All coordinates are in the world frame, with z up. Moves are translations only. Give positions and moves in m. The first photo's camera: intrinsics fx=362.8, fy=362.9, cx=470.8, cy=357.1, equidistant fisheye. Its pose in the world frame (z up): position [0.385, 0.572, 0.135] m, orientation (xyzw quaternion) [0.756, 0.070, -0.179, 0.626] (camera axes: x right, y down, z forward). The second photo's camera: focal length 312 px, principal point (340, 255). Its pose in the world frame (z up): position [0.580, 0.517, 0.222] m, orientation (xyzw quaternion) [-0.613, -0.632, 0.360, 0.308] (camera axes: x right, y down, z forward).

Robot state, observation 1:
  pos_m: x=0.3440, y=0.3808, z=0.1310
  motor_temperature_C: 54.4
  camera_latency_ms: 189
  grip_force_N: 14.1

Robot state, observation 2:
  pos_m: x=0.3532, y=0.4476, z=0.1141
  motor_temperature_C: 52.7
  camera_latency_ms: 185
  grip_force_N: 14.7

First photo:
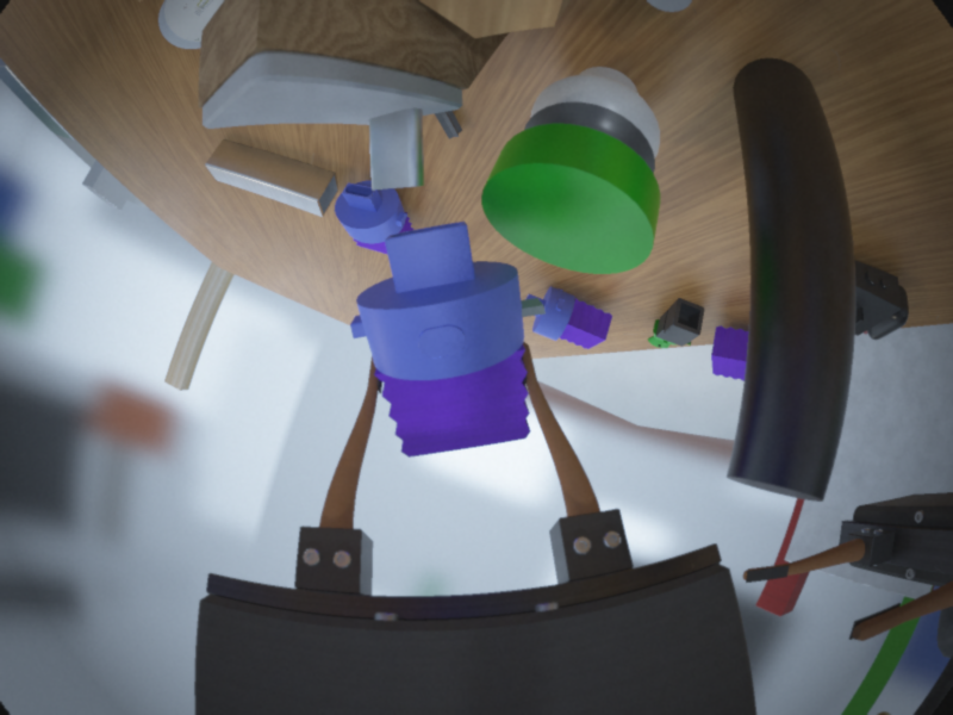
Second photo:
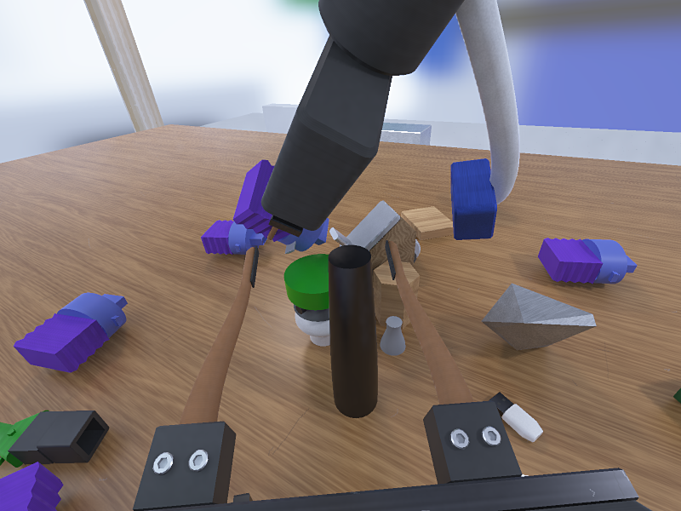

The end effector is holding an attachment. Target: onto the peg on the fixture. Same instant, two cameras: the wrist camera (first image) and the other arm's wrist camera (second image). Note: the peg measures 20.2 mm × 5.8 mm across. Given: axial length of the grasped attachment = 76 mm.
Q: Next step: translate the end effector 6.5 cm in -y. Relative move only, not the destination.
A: x=0.0000, y=-0.0650, z=0.0000
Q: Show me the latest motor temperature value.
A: 52.7 C
